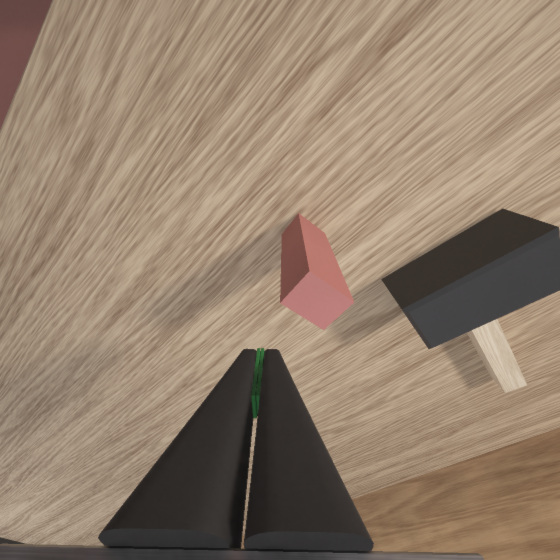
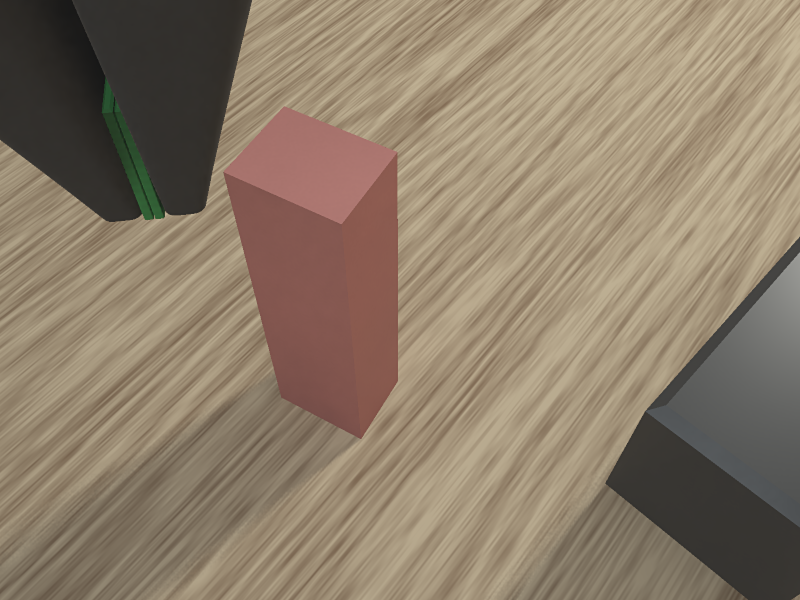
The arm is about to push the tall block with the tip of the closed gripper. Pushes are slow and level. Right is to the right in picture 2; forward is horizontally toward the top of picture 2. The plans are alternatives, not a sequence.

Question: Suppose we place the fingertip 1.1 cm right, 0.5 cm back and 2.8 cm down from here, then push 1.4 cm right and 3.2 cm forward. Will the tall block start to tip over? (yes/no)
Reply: yes

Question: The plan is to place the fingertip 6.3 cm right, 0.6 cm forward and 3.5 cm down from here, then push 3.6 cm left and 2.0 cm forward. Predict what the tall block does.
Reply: It starts to tip over.
